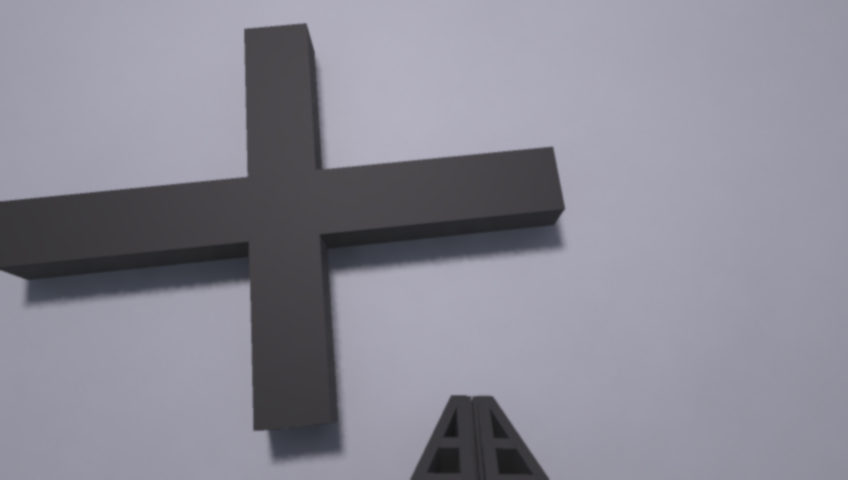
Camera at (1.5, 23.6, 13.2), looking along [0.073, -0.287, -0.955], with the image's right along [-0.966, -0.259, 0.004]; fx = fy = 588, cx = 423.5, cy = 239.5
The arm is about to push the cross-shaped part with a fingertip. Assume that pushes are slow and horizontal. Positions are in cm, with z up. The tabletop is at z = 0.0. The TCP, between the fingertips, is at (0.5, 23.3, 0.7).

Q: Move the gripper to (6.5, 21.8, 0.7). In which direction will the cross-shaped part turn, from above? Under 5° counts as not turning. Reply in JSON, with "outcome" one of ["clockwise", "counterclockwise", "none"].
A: {"outcome": "clockwise"}

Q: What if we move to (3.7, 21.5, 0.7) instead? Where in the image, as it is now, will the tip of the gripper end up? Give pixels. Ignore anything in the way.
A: (348, 293)

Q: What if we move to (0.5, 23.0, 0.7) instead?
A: (472, 406)

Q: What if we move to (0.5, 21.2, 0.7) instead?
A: (493, 319)

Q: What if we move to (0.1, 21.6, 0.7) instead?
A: (508, 344)
